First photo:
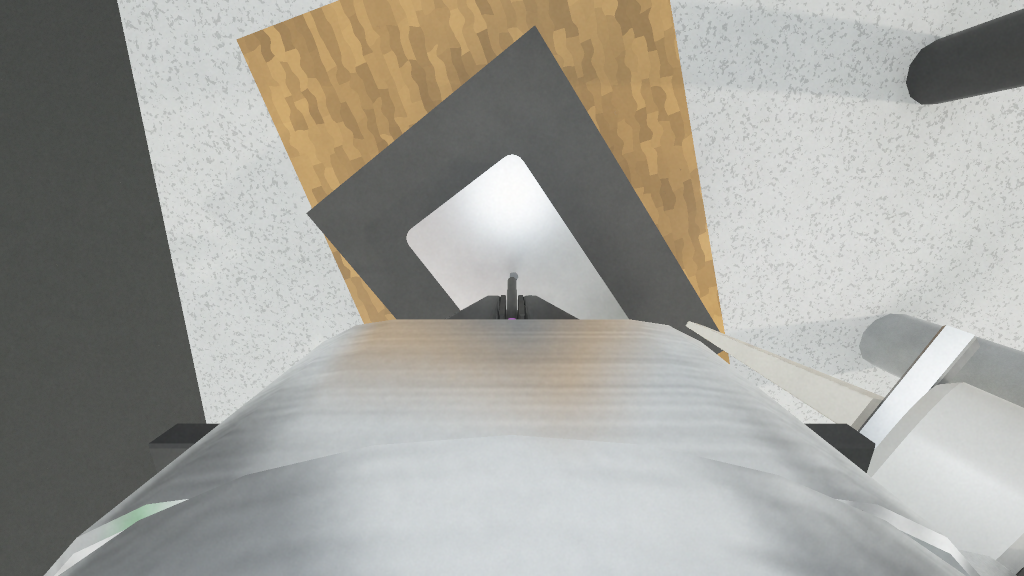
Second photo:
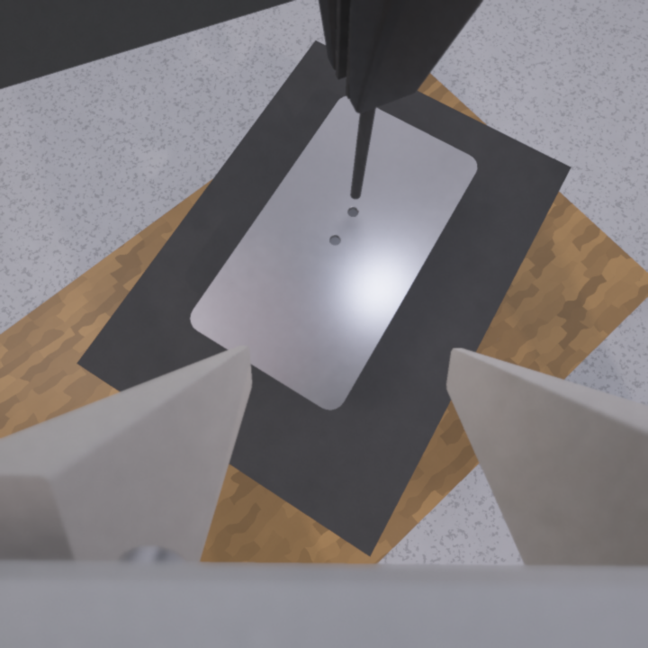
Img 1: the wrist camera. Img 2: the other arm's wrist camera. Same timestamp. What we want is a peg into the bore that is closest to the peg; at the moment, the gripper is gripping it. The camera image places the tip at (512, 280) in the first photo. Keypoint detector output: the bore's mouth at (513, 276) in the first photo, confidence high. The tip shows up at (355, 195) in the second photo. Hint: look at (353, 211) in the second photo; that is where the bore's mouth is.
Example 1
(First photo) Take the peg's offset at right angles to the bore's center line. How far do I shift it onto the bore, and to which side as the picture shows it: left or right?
1.0 mm to the right
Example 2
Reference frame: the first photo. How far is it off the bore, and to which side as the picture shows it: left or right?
1.0 mm to the left
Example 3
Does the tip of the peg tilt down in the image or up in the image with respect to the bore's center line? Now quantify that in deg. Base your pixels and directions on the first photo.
0°
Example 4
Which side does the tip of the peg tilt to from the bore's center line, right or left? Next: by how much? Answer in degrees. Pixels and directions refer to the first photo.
0°
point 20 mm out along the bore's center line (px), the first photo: (513, 285)
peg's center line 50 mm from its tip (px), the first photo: (512, 311)
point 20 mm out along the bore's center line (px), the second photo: (356, 186)
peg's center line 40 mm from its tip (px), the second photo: (366, 122)
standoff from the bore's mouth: 11.6 mm
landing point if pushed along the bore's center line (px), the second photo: (353, 209)
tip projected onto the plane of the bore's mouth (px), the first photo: (512, 275)
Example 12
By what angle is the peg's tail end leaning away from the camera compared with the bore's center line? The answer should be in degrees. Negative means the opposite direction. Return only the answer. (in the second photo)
0
